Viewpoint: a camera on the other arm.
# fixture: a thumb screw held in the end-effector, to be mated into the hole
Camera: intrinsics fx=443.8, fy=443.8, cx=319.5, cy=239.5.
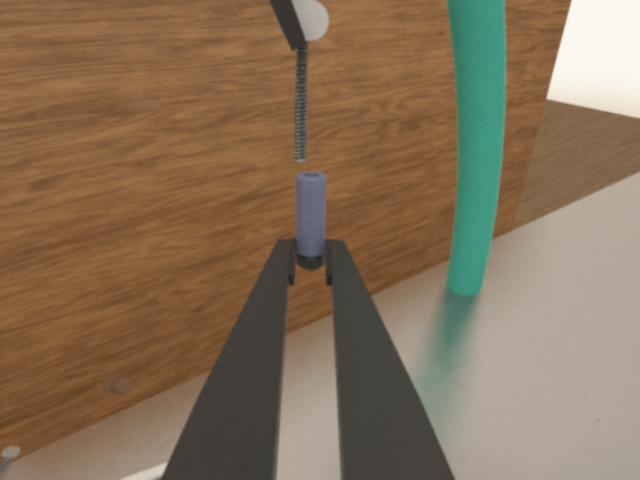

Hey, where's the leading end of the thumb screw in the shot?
[299, 160]
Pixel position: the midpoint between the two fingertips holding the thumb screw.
[299, 47]
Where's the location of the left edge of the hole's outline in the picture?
[303, 174]
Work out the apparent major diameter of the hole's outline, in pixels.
16
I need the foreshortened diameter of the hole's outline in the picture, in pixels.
4
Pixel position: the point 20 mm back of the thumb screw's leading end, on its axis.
[301, 87]
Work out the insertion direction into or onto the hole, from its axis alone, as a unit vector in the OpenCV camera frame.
[-0.02, 0.92, 0.39]
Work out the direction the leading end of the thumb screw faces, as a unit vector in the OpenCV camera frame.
[-0.04, 0.91, 0.42]
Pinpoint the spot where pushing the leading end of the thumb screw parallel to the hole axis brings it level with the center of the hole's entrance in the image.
[299, 170]
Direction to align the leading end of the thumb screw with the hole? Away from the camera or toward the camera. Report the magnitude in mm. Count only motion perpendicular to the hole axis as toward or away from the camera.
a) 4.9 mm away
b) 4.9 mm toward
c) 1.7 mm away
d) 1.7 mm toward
b
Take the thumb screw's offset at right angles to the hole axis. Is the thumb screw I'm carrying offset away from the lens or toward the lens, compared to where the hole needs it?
It's offset away from the lens.
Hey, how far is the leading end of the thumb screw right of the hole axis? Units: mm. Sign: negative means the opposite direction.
-3.3
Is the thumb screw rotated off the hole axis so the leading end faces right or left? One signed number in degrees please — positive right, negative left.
-1
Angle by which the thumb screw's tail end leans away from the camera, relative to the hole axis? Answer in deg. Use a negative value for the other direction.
-2
